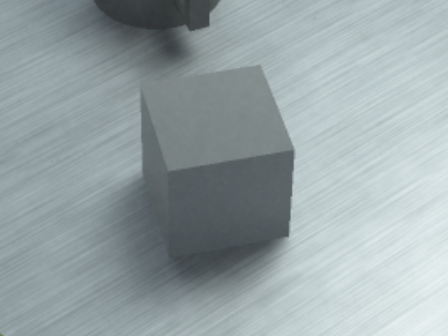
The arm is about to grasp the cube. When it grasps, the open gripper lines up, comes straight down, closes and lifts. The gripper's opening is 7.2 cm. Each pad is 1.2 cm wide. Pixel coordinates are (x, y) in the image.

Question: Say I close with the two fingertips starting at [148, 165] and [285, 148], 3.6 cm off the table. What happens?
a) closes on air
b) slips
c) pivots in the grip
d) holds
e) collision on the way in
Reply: d
